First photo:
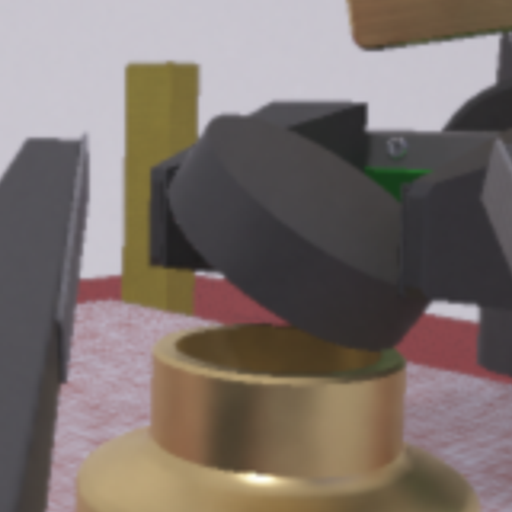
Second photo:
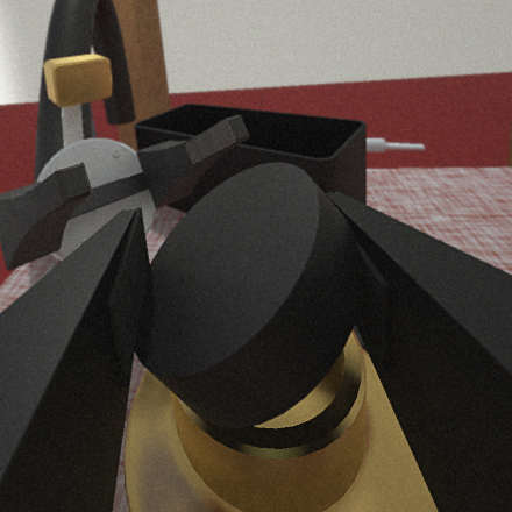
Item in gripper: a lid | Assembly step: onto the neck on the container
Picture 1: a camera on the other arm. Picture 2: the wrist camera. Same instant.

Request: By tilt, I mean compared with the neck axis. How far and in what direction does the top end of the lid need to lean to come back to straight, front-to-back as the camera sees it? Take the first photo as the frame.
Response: 17.7° away from the camera
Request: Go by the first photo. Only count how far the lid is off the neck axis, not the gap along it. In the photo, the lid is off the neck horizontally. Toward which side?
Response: The right side
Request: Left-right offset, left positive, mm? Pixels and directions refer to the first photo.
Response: -1.1 mm
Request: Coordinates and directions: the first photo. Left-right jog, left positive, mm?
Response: 1.1 mm
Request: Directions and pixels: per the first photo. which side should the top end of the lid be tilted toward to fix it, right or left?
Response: left
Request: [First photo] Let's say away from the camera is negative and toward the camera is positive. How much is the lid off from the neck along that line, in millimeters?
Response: -2.4 mm
